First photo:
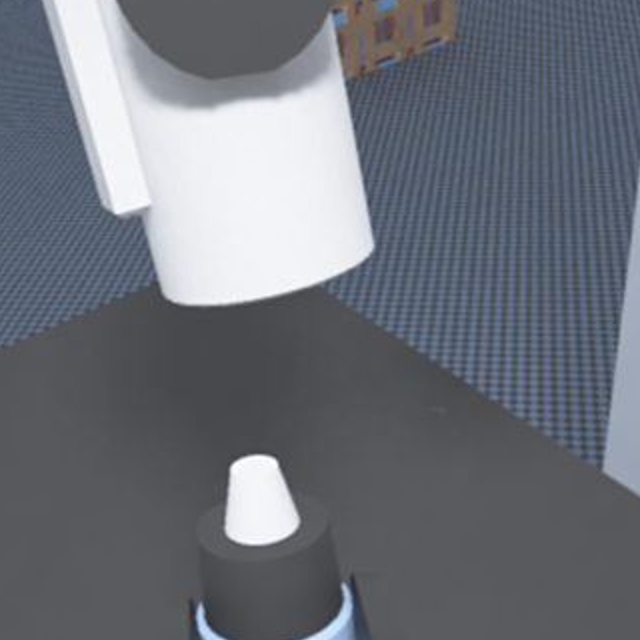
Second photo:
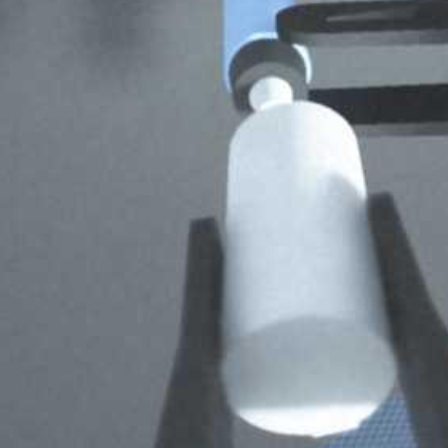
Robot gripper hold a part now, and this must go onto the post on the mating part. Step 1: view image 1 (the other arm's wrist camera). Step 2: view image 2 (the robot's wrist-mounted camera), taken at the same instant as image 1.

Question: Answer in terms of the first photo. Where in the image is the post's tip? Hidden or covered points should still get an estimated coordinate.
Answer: (254,467)
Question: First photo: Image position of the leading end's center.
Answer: (268,269)
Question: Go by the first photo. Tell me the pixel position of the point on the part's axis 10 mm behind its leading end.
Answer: (237,136)
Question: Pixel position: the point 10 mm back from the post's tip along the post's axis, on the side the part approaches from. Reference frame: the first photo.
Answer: (238,358)
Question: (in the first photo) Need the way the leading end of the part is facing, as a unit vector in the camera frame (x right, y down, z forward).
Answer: [0.22, 0.89, 0.41]
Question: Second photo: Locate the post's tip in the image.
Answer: (272,113)
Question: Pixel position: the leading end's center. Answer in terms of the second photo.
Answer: (293,153)
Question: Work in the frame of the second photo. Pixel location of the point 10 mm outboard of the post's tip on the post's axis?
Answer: (276,146)
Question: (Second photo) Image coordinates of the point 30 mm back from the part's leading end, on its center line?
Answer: (305,334)
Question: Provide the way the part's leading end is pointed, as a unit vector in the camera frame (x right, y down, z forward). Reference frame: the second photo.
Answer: [-0.06, -0.53, 0.84]
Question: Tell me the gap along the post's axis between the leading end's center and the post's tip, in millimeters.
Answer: 17.5 mm
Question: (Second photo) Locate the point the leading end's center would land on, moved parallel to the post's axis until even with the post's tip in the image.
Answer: (284,93)
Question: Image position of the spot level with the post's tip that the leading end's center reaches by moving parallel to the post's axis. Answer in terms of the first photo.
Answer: (293,471)
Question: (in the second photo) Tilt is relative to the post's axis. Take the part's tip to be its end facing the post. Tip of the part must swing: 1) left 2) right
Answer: 1
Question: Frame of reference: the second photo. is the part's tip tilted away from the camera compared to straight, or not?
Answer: no
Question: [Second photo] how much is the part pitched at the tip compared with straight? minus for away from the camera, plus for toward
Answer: +5°
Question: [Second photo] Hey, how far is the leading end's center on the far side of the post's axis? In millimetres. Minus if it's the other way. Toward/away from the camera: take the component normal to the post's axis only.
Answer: -3.0
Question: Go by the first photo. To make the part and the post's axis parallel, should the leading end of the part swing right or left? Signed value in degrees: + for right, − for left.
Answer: -6
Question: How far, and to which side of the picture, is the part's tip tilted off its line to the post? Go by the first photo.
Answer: 6° to the right
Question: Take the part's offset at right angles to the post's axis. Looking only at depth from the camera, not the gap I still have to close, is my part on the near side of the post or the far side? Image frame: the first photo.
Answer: It's on the near side.
